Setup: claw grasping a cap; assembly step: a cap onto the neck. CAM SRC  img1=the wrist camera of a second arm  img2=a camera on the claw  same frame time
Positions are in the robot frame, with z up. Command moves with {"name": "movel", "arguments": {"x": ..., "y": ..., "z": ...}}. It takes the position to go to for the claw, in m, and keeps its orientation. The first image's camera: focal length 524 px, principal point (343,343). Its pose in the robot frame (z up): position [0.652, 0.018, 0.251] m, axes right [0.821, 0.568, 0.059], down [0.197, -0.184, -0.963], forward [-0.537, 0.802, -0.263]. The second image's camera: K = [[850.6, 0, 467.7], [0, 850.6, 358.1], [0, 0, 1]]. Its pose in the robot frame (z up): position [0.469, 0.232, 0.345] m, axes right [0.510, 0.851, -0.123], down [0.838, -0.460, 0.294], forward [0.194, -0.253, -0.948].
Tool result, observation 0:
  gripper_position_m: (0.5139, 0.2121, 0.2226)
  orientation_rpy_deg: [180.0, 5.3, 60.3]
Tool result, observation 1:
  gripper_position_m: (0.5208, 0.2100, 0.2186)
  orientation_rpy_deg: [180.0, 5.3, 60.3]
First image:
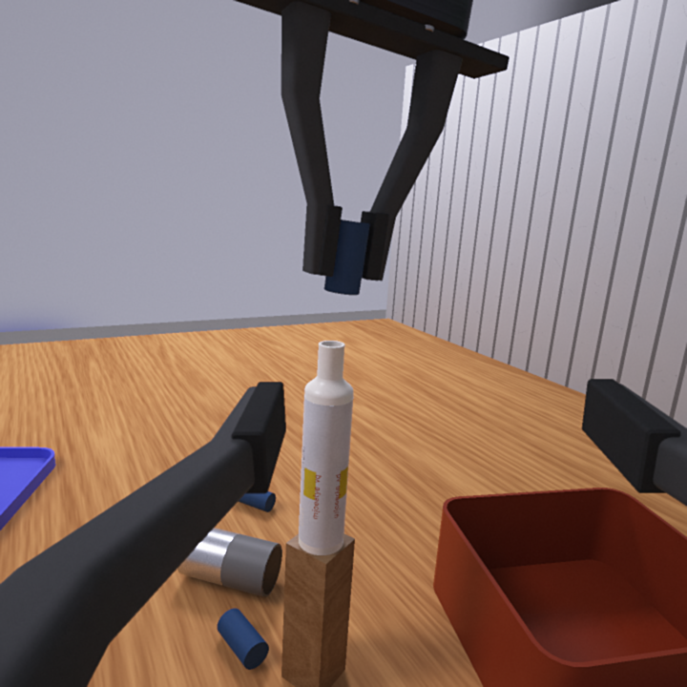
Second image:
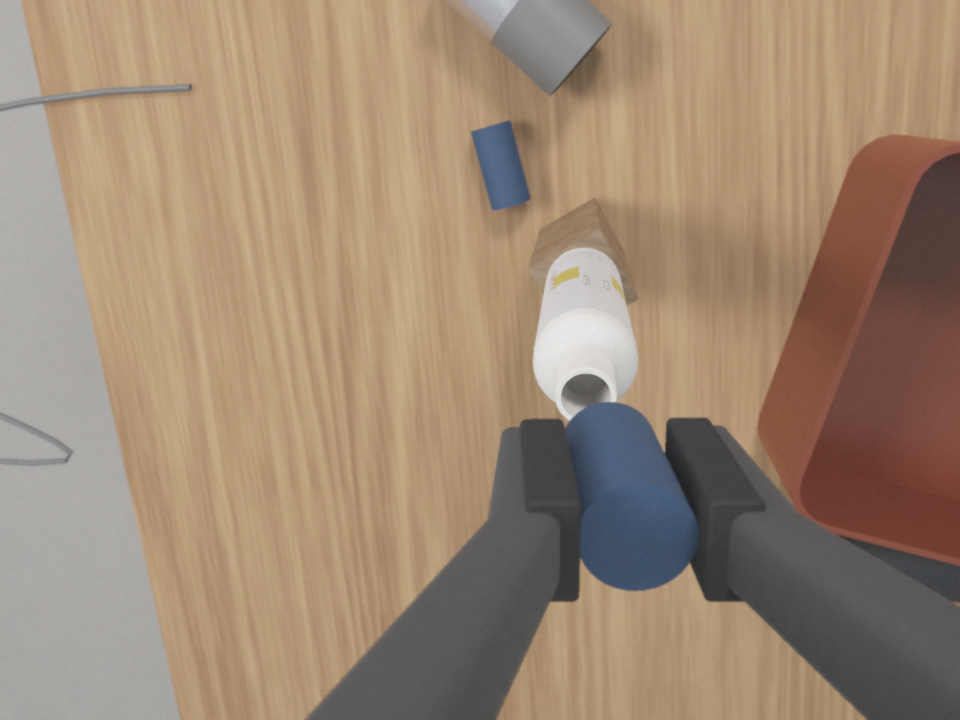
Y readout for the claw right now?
0.2100 m
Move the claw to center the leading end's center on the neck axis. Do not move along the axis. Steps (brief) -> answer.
Now at (0.5208, 0.2100, 0.2186)
Move by (-0.0017, -0.0029, 0.0000)
x: 0.5208 - 0.0017 = 0.5191
y: 0.2100 - 0.0029 = 0.2071
z: 0.2186 + 0.0000 = 0.2186
Answer: {"name": "movel", "arguments": {"x": 0.5191, "y": 0.2071, "z": 0.2186}}
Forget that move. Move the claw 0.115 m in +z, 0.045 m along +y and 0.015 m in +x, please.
{"name": "movel", "arguments": {"x": 0.5358, "y": 0.2550, "z": 0.3336}}
